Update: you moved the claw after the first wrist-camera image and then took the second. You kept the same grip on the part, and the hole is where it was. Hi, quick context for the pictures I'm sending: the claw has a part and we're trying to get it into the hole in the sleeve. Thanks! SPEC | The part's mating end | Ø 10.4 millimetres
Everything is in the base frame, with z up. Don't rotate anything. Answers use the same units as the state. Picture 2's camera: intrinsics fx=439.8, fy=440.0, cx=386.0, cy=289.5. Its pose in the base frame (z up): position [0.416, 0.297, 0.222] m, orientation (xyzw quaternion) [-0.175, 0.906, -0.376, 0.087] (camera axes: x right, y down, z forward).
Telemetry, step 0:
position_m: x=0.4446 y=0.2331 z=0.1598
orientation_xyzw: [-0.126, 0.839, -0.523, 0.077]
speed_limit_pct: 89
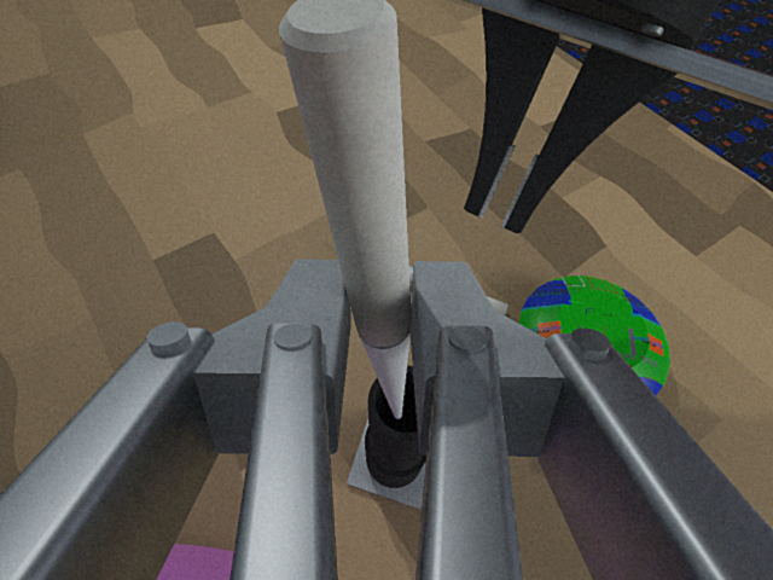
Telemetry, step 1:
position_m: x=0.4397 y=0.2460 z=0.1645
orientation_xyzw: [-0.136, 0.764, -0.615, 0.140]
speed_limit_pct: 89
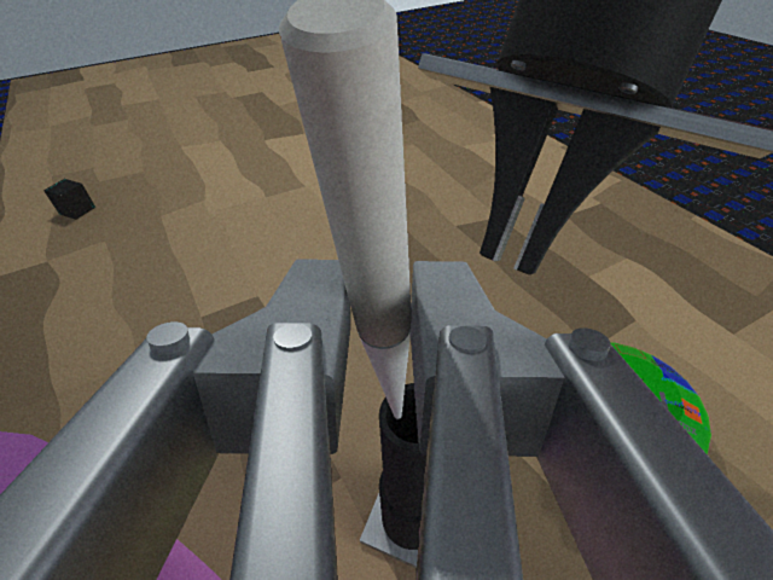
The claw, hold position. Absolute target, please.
x=0.4397 y=0.2460 z=0.1645
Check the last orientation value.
[-0.136, 0.764, -0.615, 0.140]
